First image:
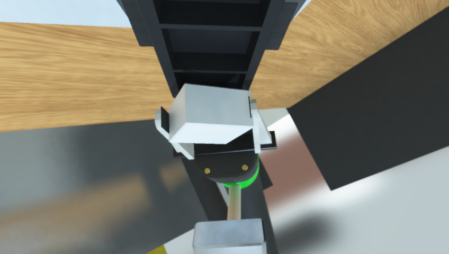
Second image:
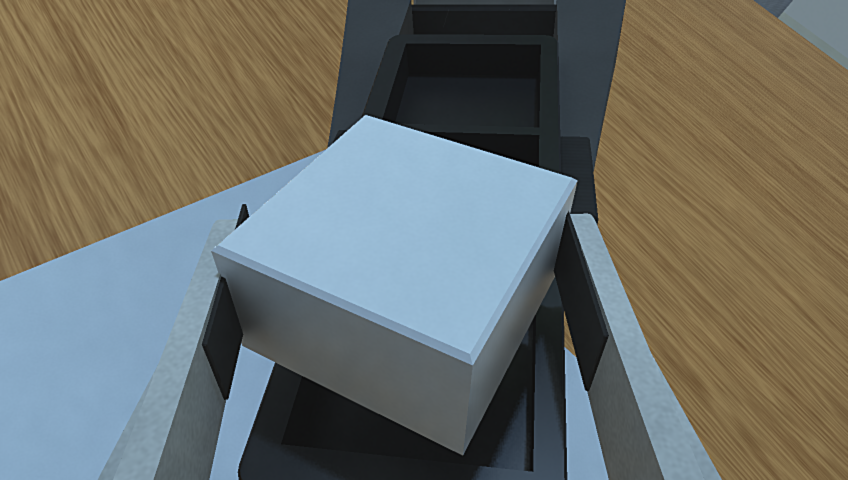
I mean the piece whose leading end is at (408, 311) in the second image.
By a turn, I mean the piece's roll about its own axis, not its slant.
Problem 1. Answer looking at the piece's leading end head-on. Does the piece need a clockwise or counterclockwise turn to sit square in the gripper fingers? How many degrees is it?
Clockwise, 30 deg
